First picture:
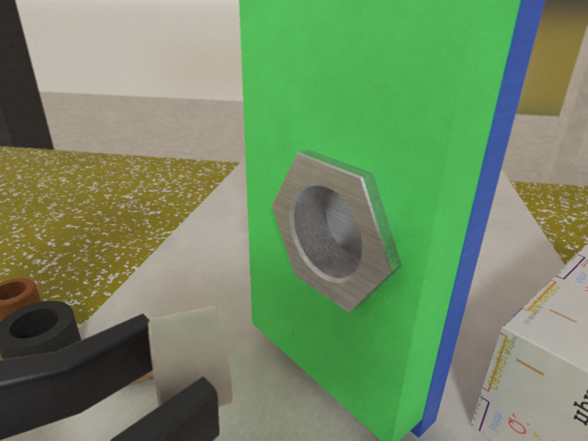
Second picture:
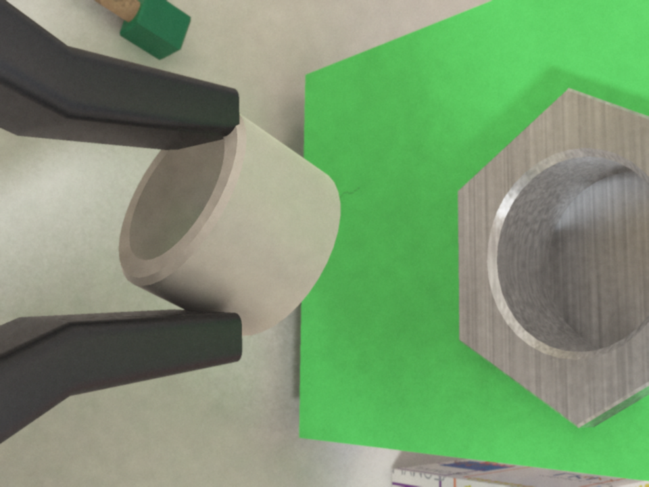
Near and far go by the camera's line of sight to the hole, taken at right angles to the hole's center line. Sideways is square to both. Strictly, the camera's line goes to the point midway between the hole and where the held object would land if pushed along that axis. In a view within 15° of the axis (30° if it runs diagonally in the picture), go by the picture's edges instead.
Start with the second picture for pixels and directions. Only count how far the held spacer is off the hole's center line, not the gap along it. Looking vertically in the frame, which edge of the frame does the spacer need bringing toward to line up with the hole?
The top edge

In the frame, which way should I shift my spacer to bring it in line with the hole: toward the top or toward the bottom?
top

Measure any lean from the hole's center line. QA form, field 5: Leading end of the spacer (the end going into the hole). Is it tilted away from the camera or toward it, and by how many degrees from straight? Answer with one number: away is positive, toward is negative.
-3°

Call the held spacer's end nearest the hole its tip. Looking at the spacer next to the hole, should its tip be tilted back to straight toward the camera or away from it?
Its tip should be tilted back away from the camera.

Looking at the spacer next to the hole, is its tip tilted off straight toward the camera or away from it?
Its tip is tilted off toward the camera.

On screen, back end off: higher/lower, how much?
Higher, 20°

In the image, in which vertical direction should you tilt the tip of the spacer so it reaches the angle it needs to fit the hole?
Up

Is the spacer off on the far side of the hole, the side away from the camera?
Yes
